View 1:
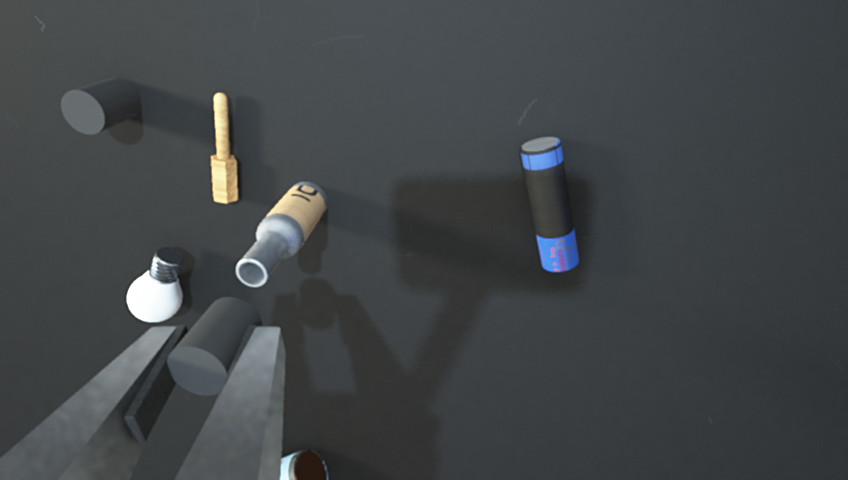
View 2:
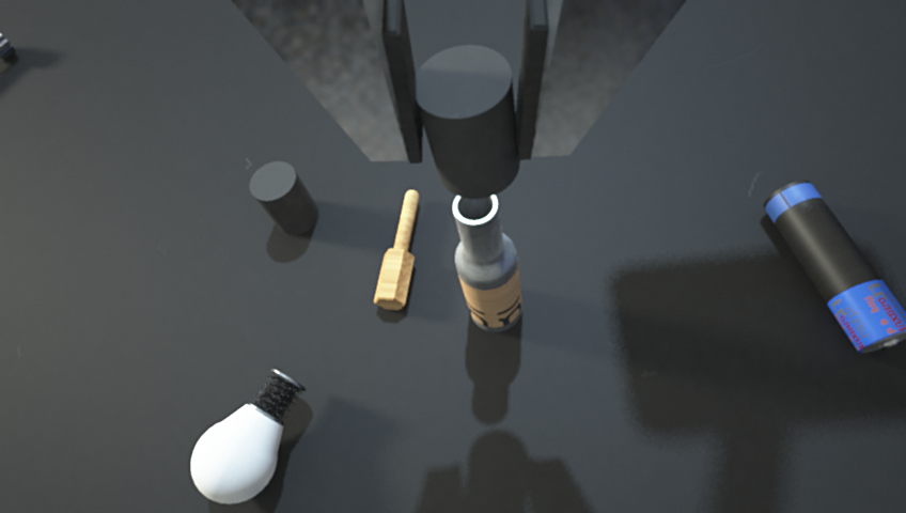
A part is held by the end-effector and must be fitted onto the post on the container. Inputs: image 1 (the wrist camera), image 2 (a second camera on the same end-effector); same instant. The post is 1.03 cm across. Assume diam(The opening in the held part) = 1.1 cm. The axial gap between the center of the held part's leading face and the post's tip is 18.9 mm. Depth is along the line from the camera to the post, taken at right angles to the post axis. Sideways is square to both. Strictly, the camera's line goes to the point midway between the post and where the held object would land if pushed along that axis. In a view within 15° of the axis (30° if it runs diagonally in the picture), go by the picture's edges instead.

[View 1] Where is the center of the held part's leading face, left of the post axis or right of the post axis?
right
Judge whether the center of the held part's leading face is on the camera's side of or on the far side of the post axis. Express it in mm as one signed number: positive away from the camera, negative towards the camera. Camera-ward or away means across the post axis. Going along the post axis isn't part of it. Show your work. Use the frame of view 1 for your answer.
View 1: leading end at [236, 319], post at [251, 273]
View 2: leading end at [478, 165], post at [475, 205]
Let g be the gap along the axis, d the offset away from view 1's camera, and s the offset to the right in view 1
s ≈ 4.5 mm
In view 1 it looks 13.0 mm out along the axis: 0.64 g + 0.77 d - 0.02 s = 13.0
In view 2 it looks 7.3 mm out along the axis: 0.56 g - 0.57 d - 0.6 s = 7.3
Solving: g = 19.0 mm, d = 1.2 mm
Answer: 1.2
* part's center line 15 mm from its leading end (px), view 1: [210, 353]
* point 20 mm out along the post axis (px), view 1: [223, 310]
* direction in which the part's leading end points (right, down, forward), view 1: [0.13, -0.46, 0.88]
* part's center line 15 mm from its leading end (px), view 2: [467, 111]
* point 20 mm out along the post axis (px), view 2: [463, 148]
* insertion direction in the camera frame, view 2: [0.15, 0.48, 0.87]
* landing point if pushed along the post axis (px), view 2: [487, 218]
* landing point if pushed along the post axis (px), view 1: [261, 284]
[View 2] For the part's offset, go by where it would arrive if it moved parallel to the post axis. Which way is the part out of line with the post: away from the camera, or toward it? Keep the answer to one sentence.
It is out of line toward the camera.
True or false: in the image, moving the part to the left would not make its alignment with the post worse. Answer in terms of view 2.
True
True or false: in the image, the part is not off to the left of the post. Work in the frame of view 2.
True
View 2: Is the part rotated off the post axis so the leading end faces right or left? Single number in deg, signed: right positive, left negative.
1
